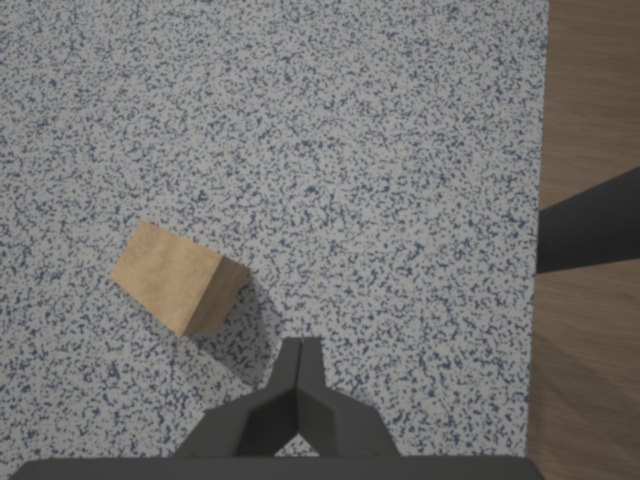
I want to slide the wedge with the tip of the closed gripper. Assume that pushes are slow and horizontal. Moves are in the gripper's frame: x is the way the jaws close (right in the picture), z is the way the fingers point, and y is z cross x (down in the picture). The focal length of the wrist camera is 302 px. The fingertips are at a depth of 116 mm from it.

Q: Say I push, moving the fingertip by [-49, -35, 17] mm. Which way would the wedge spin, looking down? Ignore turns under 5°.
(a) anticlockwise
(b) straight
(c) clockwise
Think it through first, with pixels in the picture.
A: The push goes from [303, 358] to [185, 260].
In the picture, it goes mostly left.
The center of mass is at [183, 277]. Projected to the push's height, it's at [158, 271].
The push's line passes above the center of mass.
Pushing left, above the center of mass, turns it counterclockwise.
Answer: a

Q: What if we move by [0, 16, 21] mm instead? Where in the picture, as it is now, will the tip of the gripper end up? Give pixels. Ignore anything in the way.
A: [306, 362]

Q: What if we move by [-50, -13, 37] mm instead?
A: [206, 290]

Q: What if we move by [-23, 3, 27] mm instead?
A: [260, 329]
